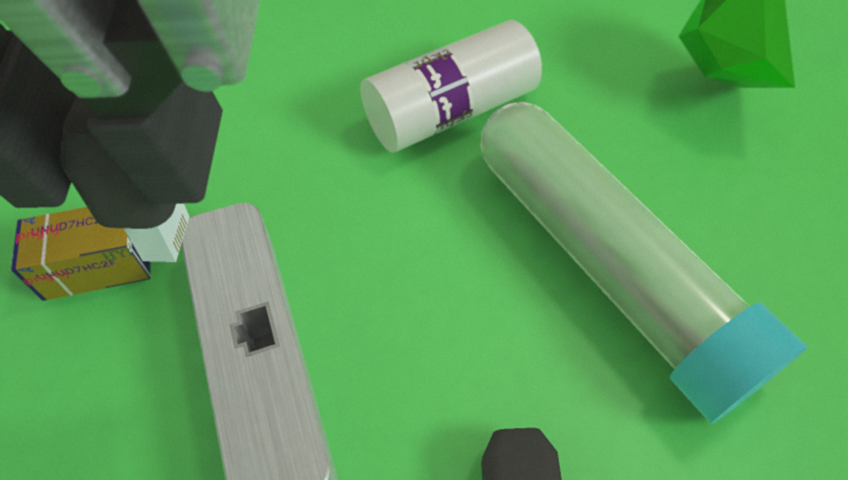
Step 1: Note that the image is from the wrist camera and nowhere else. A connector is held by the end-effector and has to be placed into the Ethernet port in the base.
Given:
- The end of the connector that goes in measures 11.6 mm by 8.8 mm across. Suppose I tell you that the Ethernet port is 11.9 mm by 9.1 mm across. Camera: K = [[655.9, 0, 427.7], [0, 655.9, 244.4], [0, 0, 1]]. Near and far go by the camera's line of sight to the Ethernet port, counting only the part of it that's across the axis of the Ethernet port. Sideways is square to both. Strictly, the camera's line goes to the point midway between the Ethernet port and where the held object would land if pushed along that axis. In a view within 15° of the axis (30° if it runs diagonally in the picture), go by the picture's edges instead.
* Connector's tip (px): [167, 239]
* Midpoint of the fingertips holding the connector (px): [121, 157]
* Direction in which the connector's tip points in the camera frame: [-0.02, 0.59, 0.81]
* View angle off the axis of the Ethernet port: 30°
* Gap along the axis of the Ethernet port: 41.8 mm
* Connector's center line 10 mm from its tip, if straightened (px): [149, 210]
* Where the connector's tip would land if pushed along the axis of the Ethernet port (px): [221, 329]
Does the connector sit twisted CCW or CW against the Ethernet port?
It sits twisted 21° CW.
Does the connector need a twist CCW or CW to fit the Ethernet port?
It needs a 21° twist CCW.
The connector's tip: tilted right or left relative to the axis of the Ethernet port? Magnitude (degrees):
Left, 3°
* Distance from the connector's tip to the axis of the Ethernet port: 9.3 mm
